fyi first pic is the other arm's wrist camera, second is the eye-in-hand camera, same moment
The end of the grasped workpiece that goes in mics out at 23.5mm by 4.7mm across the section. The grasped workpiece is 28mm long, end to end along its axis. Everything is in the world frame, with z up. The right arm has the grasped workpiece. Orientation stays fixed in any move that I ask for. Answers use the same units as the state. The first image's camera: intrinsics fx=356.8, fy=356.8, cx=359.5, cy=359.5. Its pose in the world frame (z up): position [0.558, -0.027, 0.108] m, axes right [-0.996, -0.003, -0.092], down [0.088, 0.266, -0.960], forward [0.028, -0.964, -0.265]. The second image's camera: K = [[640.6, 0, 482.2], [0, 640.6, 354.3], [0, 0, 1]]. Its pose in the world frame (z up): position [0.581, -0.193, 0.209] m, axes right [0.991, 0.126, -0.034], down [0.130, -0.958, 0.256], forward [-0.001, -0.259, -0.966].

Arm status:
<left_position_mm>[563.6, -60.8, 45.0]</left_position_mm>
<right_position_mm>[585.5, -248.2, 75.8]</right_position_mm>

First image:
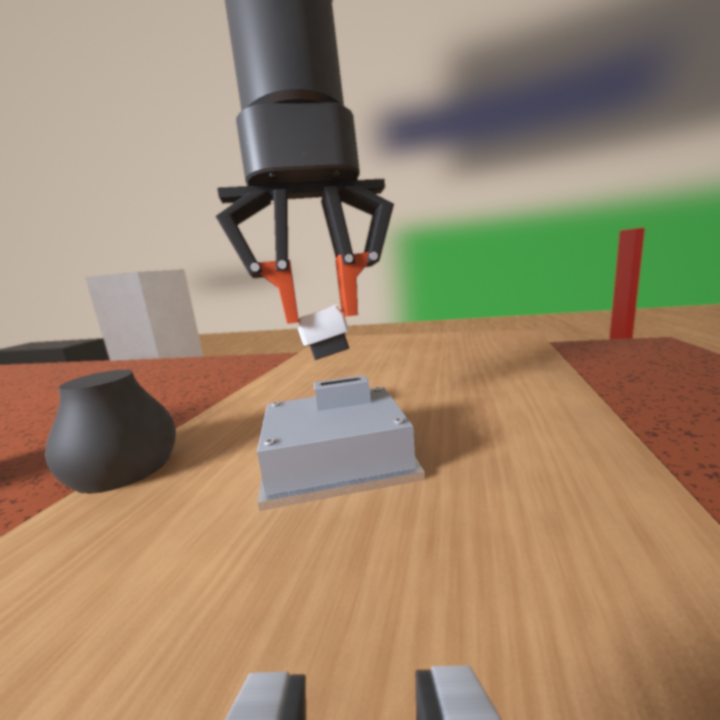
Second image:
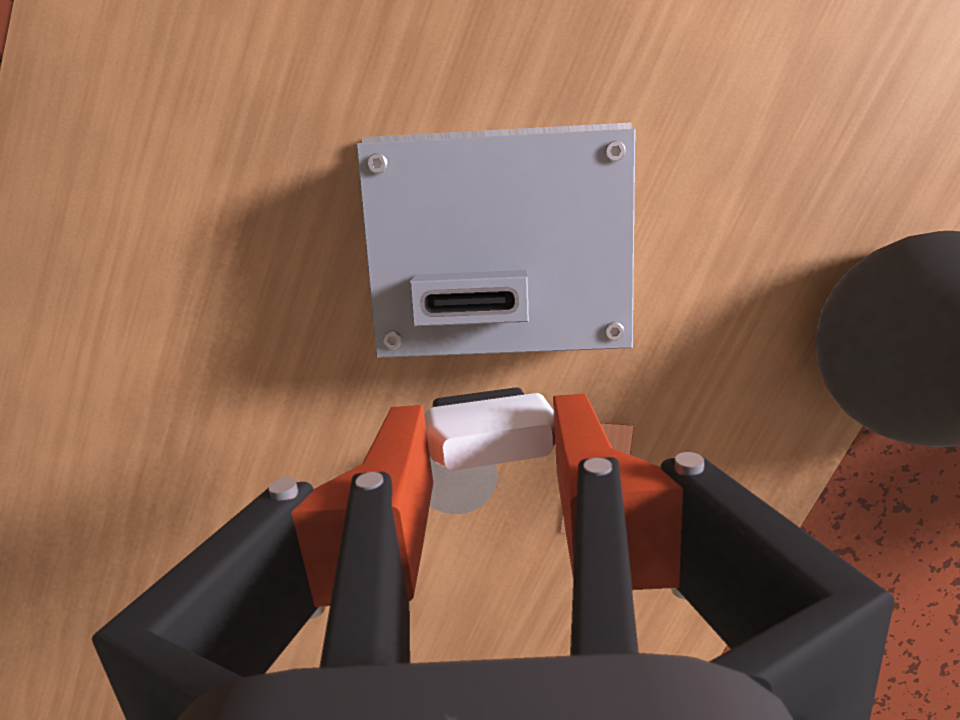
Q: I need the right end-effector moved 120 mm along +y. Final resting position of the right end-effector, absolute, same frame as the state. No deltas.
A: [585.5, -128.2, 75.8]

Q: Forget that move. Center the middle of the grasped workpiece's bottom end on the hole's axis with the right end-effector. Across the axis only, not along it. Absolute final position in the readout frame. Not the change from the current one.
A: [579.9, -225.0, 75.8]
